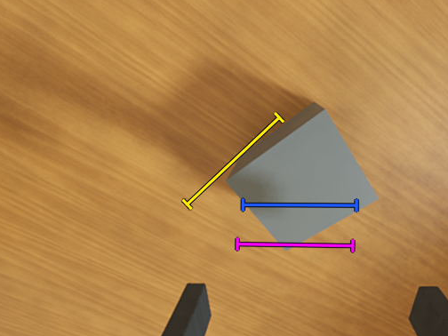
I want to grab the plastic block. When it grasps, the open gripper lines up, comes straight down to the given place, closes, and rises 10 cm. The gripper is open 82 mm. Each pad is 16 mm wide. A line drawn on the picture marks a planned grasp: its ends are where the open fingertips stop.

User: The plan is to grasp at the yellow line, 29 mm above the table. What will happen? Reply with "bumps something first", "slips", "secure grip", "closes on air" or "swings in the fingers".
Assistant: bumps something first
